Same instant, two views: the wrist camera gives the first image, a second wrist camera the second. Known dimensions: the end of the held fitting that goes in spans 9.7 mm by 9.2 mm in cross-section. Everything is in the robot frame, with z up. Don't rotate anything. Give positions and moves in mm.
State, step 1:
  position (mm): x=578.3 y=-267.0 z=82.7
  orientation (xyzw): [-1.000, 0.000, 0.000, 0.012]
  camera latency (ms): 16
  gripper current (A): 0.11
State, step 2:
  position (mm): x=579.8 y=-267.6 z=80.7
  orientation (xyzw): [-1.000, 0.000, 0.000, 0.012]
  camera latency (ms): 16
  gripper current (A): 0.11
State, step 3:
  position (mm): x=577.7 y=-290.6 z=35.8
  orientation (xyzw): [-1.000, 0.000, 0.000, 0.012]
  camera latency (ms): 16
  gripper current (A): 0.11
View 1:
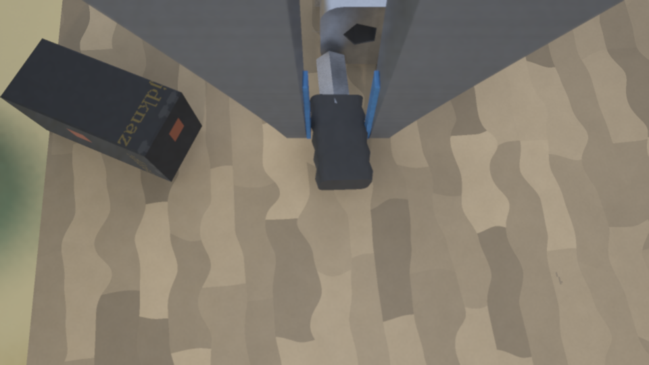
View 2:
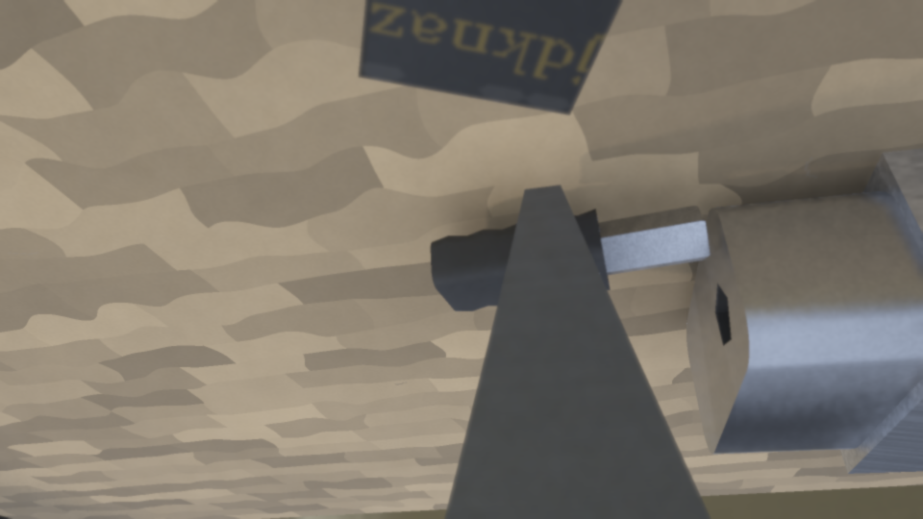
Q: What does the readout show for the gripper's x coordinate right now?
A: 577.7 mm

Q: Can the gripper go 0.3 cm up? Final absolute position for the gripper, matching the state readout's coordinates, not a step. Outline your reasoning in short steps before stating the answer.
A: Now at x=577.7 y=-290.6 z=35.8
Move by x=0.0 y=0.0 z=3.0
x: 577.7 + 0.0 = 577.7
y: -290.6 + 0.0 = -290.6
z: 35.8 + 3.0 = 38.8
=> x=577.7 y=-290.6 z=38.8

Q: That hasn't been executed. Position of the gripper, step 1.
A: x=578.3 y=-267.0 z=82.7
